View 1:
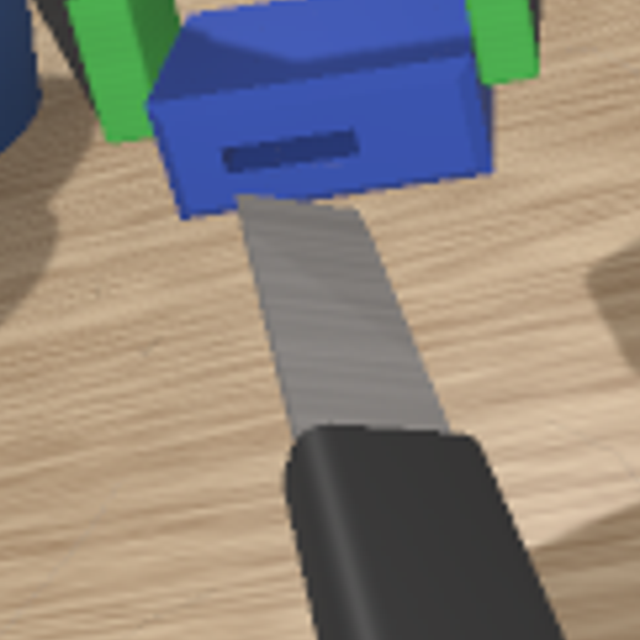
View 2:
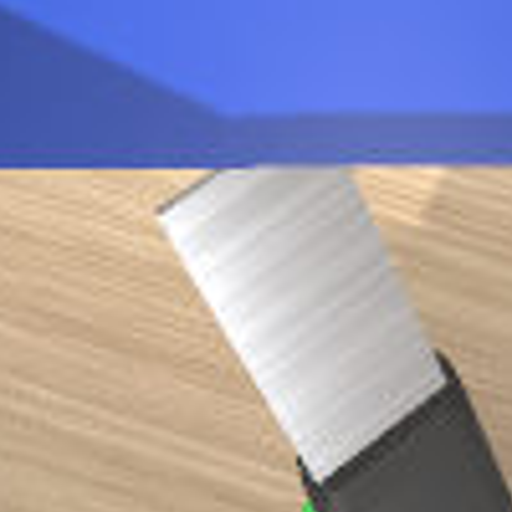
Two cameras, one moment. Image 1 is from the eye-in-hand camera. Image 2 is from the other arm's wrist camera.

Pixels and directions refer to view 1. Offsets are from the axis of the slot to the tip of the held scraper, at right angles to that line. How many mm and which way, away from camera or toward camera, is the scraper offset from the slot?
0.9 mm toward the camera.

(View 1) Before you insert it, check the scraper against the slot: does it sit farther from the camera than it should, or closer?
Closer

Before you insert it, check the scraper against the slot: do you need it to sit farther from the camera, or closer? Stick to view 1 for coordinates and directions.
Farther

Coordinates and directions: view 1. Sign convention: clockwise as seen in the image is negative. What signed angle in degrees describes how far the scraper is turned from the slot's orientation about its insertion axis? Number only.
-26

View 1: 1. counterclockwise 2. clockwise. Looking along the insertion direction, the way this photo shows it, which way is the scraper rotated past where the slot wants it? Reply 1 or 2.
2

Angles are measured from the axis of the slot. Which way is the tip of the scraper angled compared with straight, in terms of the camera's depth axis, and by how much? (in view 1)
Away from the camera, 7°

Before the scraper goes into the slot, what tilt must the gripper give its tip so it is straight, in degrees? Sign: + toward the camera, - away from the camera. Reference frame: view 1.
+7°

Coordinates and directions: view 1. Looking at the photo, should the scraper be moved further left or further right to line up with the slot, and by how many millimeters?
Further left, 2.3 mm

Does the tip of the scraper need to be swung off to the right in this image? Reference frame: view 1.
Yes.

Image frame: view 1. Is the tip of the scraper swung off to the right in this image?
No.
